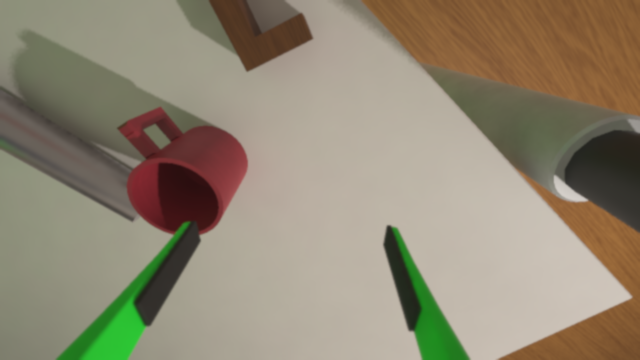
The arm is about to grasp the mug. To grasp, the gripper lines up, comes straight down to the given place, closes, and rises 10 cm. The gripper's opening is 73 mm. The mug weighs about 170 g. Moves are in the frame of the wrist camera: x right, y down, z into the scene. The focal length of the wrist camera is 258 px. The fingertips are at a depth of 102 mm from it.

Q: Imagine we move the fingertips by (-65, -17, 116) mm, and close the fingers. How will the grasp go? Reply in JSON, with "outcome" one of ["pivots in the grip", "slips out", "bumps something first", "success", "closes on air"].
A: {"outcome": "success"}

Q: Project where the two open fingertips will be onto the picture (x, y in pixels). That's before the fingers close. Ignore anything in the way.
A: (186, 183) and (272, 185)

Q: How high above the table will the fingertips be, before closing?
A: 52 mm
